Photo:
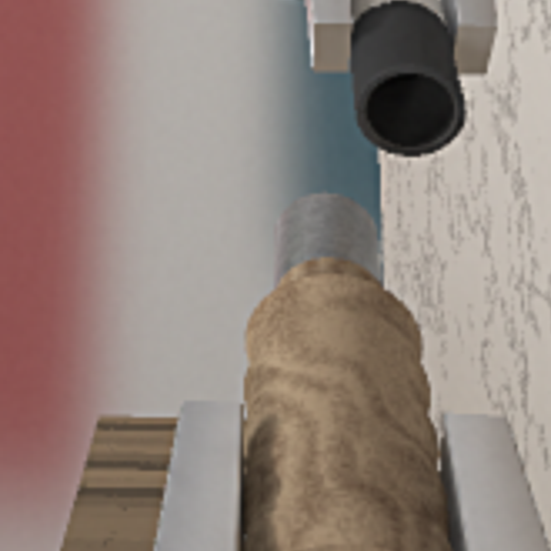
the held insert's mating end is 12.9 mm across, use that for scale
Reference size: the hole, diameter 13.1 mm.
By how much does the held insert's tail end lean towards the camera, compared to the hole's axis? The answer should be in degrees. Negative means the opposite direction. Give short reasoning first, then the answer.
If it were straight, the held insert would be seen about 41° from end-on
It's seen about 40° from end-on
Its tail end leans 41 - 40 = 1° closer to the camera, so its leading end points farther from the camera
Final answer: 1
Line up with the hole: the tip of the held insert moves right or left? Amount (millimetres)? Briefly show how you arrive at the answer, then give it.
Leading end at [325, 232], hole at [410, 112]
Gap along the axis ≈ 28.3 mm
Pushed straight in, it lands at [320, 100]
Its miss has a component of 88.7 px left
Scale that way ≈ 6.69 px/mm
Offset = 88.7 / 6.69 = 13.3 mm
Final answer: 13.3 mm right
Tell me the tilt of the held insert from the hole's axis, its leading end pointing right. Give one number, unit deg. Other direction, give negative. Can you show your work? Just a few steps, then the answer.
Leading end at [325, 232]
30 mm back along its center line: [339, 439]
If it were straight, that would be at [334, 443]
The difference has a component of 5.2 px right
At about 9.96 px/mm, that's 5.2 / 9.96 = 0.5 mm
Its tail end leans asin(0.5 / 30) = 1° that way, so its leading end points left
Final answer: -1
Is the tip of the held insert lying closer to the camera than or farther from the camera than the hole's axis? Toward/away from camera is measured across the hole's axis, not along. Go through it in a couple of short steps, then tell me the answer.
Leading end at [325, 232], hole at [410, 112]
Gap along the axis ≈ 28.3 mm
Pushed straight in, it lands at [320, 100]
Its miss has a component of 18.2 px closer to the camera
Scale that way ≈ 5.6 px/mm
Offset = 18.2 / 5.6 = 3.2 mm
Final answer: Closer
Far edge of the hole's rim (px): [413, 148]
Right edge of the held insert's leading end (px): [374, 230]
